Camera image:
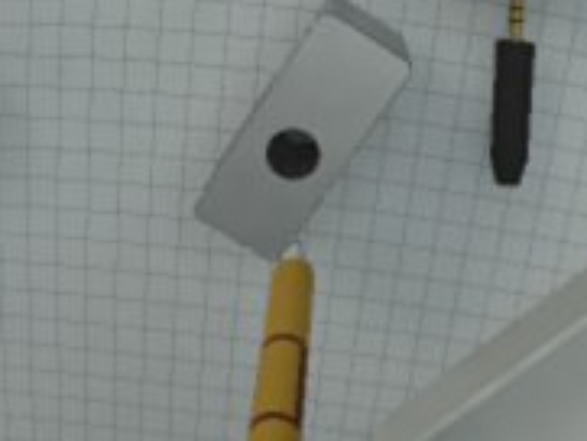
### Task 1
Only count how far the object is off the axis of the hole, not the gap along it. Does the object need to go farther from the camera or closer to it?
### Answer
Closer to the camera, by 8.5 mm.

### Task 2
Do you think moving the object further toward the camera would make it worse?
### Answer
No

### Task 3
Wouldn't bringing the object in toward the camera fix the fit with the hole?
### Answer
Yes

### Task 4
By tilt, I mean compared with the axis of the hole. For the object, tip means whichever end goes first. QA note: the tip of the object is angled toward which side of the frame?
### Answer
Left

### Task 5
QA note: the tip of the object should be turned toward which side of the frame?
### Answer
Right

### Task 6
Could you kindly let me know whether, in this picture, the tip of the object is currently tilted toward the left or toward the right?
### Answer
The tip is tilted toward the left.

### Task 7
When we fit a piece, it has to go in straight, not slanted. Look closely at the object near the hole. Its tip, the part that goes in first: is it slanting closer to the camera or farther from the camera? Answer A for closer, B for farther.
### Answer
A

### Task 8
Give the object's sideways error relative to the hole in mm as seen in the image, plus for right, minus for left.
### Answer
+5.4 mm
